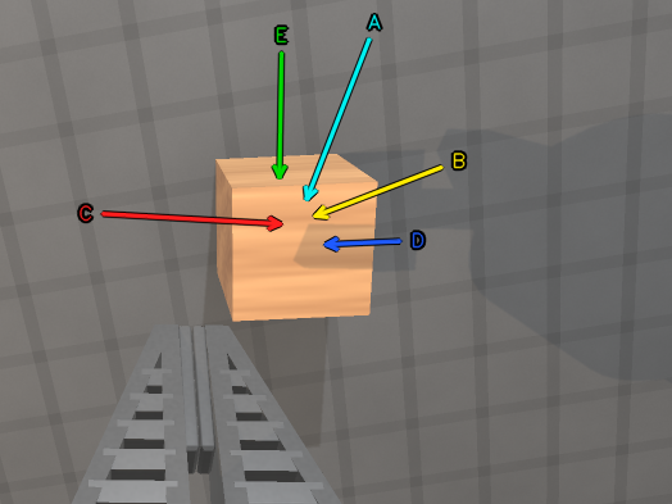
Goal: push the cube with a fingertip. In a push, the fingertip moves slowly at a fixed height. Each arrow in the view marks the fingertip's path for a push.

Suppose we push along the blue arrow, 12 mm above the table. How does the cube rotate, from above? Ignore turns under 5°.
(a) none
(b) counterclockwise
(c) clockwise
c
